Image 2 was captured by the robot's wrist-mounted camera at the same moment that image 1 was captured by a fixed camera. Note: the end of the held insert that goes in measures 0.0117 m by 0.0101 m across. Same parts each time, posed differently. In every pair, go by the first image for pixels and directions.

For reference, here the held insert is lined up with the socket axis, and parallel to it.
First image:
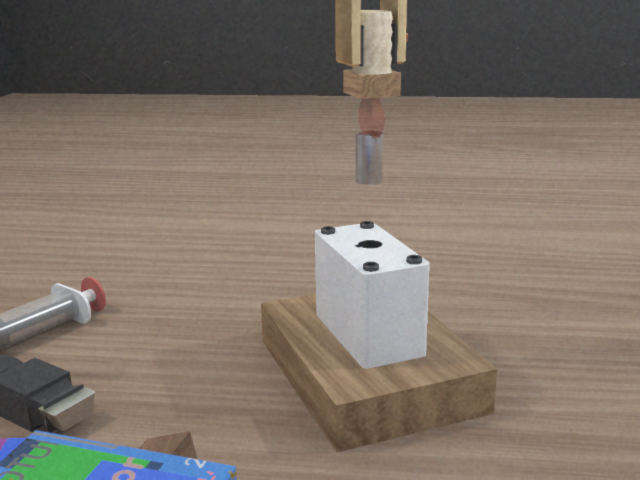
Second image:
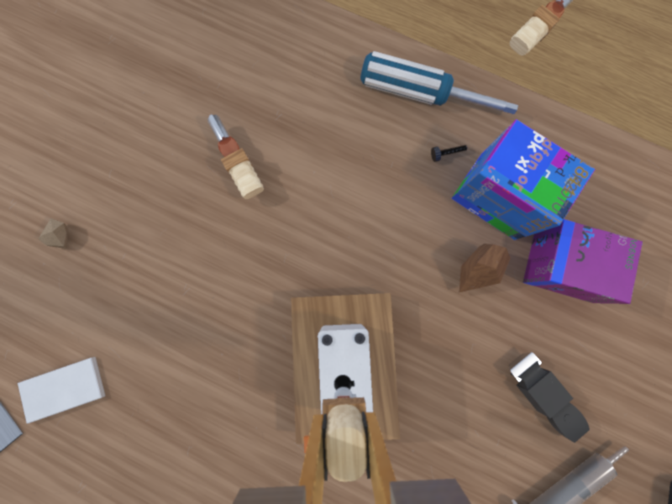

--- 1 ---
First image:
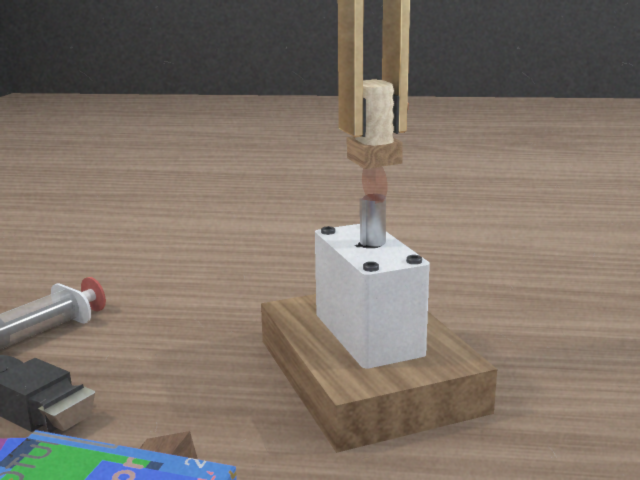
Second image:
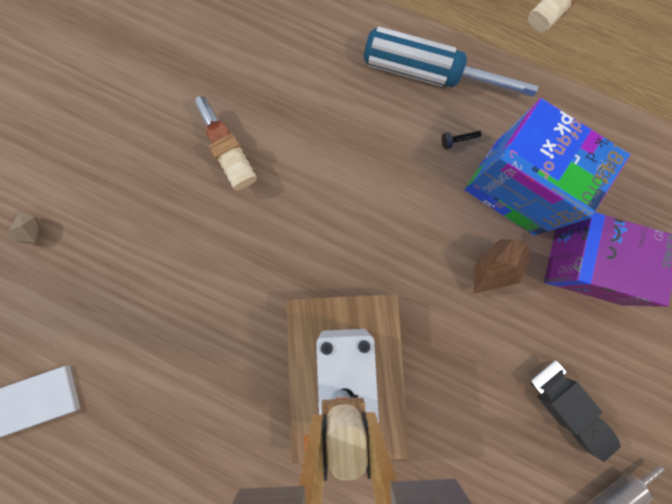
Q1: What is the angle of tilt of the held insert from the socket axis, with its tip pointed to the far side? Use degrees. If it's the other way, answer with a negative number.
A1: 1.8
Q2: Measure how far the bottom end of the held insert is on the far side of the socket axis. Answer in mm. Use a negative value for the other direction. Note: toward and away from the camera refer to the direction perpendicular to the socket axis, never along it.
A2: 1
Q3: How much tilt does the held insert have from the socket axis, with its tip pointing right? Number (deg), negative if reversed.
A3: 0.9
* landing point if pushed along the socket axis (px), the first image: (374, 243)

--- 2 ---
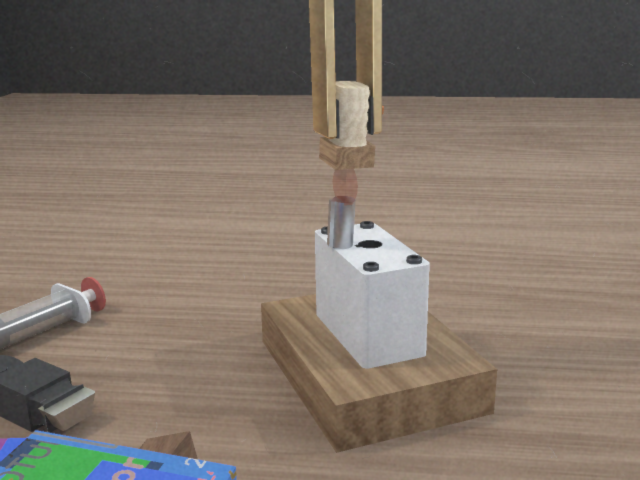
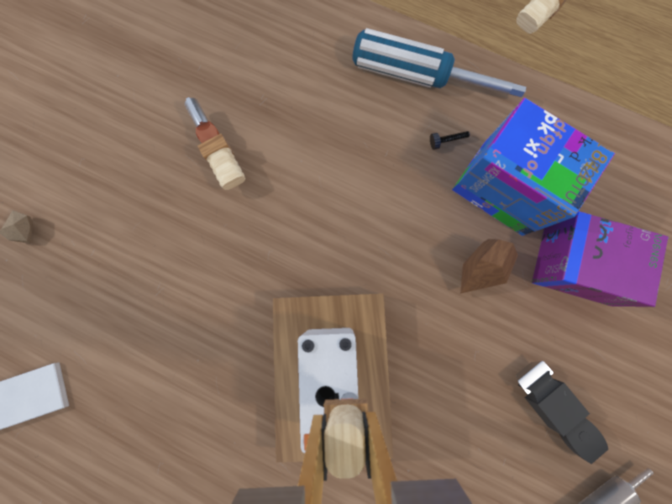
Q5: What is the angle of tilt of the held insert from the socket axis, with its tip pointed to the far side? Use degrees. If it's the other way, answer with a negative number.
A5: 1.3
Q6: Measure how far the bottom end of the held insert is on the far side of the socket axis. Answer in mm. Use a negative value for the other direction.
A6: -2
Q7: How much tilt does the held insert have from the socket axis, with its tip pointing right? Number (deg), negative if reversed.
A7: -3.1
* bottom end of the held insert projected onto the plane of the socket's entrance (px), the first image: (341, 245)

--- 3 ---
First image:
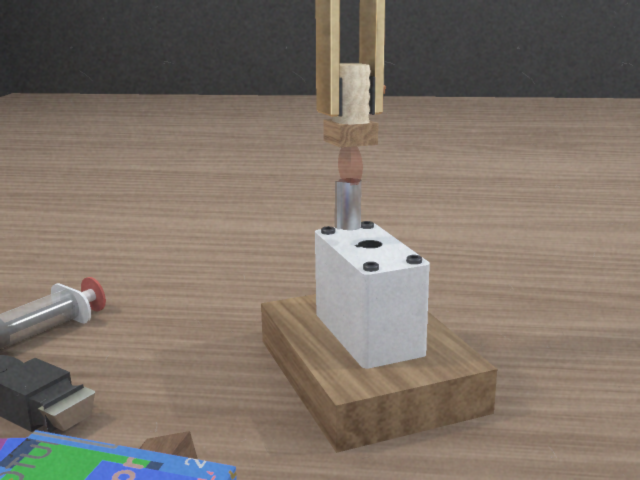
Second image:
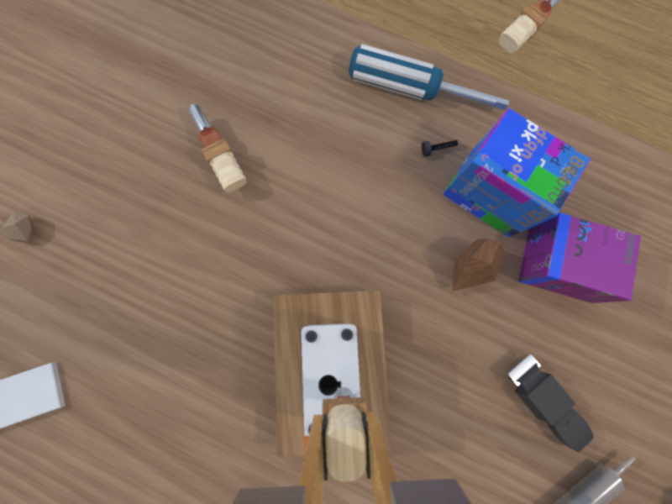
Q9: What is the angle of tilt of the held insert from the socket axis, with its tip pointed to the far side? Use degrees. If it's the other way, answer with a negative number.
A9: -3.8
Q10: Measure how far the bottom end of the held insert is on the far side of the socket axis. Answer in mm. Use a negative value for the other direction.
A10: 1
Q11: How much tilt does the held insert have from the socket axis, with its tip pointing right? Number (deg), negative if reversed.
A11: -0.6
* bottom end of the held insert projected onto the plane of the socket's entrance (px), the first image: (349, 243)
